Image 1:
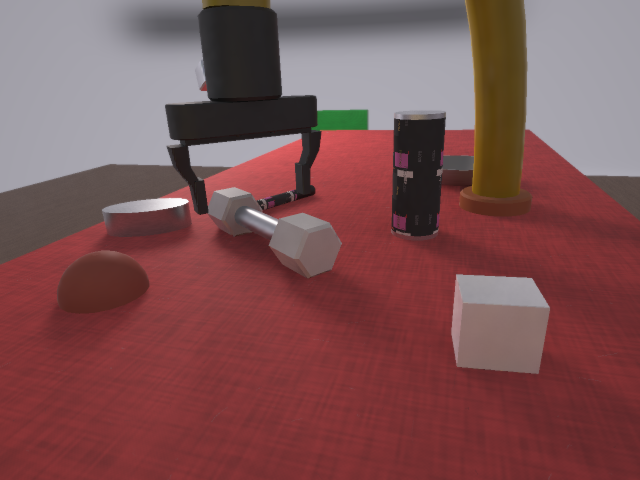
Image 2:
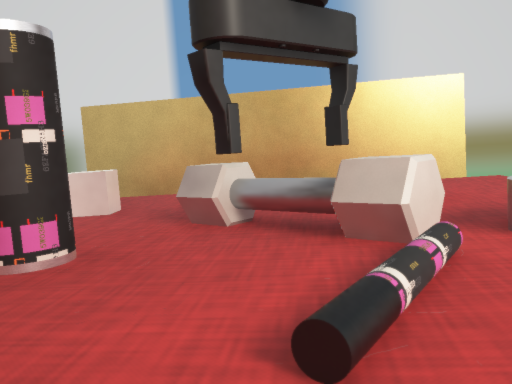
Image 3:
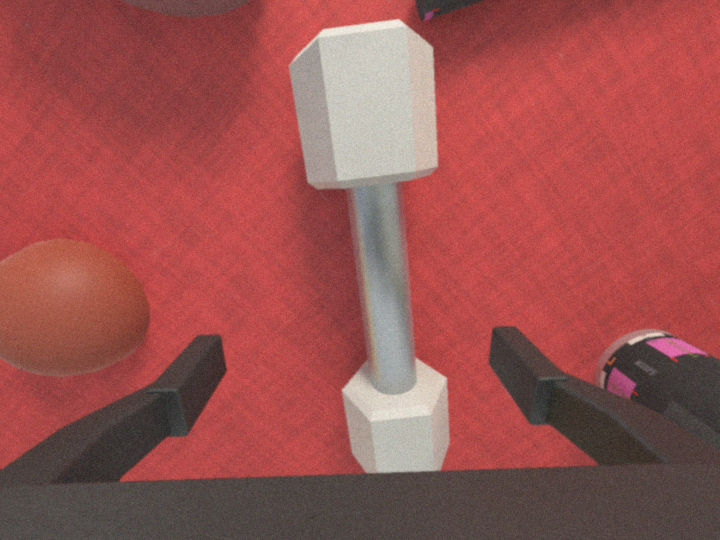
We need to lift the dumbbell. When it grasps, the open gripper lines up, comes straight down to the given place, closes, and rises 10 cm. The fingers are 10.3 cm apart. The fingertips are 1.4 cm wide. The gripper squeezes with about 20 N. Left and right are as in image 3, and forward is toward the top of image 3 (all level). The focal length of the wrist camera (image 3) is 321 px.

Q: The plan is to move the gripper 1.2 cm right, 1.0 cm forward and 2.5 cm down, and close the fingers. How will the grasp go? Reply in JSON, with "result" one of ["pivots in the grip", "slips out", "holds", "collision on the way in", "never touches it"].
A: {"result": "slips out"}
